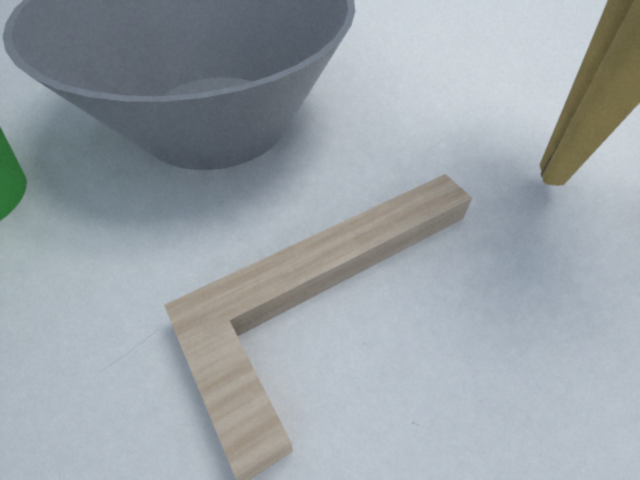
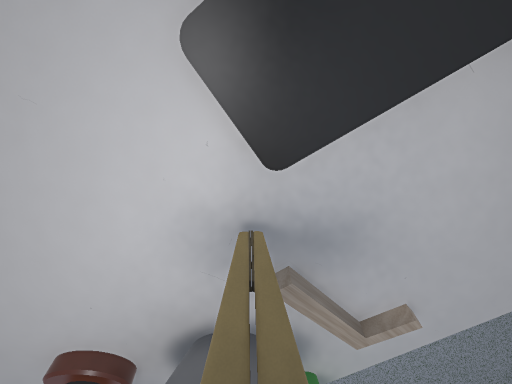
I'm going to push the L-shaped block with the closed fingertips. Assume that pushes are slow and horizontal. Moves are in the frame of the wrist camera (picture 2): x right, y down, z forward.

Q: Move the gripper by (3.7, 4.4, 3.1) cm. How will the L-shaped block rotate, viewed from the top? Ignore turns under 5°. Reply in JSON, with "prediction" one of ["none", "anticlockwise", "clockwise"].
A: {"prediction": "none"}

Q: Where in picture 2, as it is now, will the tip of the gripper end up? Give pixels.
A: (299, 285)
